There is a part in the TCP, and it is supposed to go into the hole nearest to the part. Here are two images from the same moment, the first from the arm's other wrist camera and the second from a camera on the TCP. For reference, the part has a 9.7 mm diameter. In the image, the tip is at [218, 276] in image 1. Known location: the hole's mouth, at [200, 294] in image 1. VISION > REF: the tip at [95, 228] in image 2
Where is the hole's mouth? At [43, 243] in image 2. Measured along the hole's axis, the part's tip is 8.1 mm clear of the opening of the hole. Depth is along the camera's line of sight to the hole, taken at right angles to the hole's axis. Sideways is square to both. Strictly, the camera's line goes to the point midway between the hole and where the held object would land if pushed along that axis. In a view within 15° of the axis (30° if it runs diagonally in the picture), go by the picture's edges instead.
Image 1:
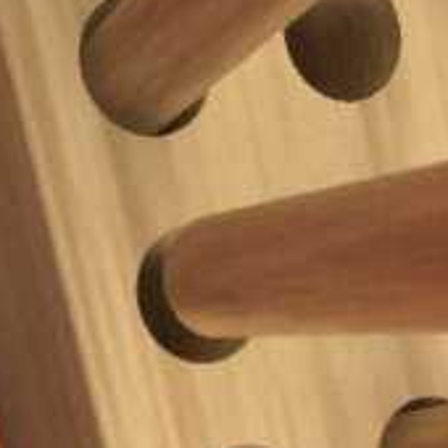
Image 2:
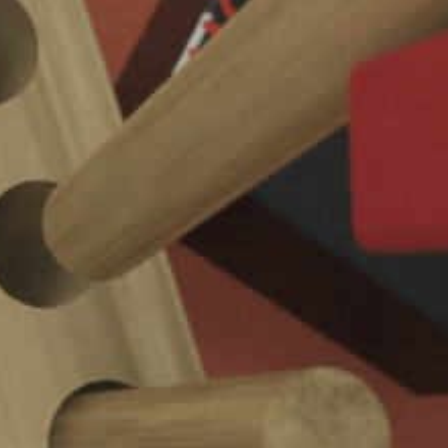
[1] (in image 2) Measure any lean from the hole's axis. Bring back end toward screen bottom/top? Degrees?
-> Toward screen bottom, 7°
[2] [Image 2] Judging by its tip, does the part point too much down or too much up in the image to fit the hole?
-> down
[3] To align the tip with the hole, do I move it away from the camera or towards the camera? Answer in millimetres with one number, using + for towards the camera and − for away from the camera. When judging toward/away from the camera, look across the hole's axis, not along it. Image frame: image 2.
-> +1.7
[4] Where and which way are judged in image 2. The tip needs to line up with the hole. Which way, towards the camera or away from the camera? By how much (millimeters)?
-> towards, 1.7 mm
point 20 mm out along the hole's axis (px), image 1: [303, 246]
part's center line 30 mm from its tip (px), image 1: [411, 253]
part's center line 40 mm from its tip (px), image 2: [346, 22]
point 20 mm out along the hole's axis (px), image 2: [132, 204]
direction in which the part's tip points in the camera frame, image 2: [-0.32, 0.24, 0.91]
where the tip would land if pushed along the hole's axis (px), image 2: [61, 242]
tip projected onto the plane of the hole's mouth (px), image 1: [181, 294]
